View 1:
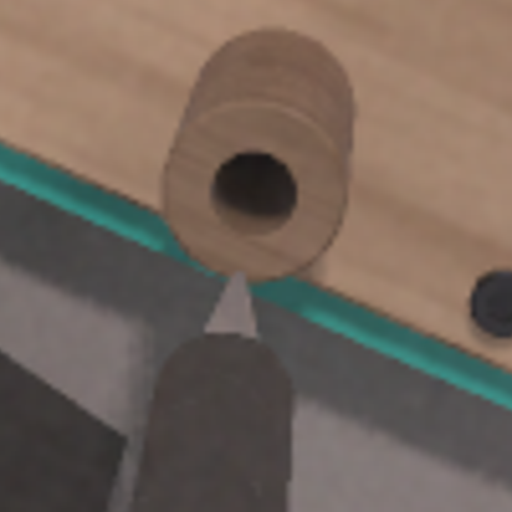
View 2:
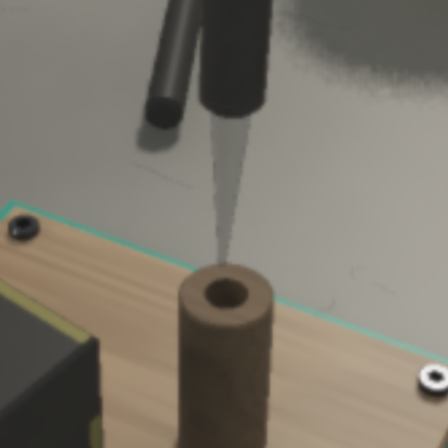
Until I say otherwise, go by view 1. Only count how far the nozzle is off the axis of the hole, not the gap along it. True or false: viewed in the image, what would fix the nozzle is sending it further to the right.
True
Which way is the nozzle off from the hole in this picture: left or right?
left
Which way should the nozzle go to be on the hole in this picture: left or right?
right
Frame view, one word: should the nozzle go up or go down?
up
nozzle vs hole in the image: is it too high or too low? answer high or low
low
